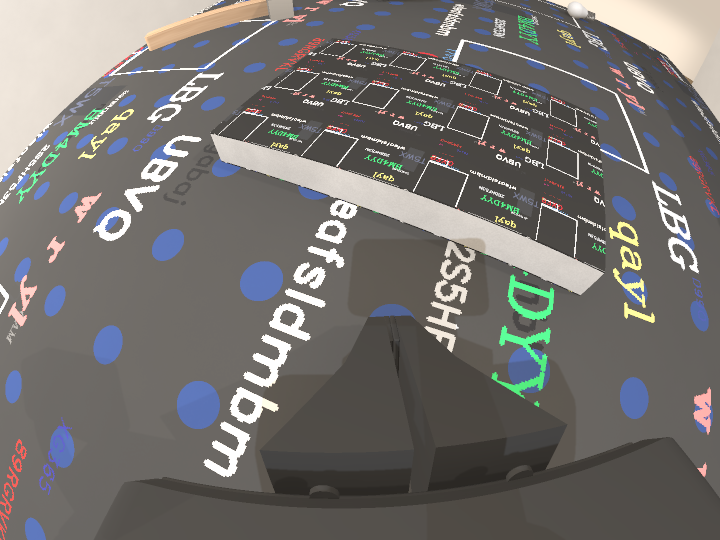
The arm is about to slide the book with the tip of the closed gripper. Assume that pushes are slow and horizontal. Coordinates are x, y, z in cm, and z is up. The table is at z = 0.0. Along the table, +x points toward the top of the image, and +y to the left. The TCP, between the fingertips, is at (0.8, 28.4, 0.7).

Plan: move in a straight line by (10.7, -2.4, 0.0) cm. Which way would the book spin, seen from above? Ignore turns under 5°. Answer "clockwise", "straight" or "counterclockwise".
straight

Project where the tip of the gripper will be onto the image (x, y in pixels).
(423, 143)

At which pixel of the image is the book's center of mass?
(430, 121)

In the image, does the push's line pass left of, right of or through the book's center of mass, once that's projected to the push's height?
Through it
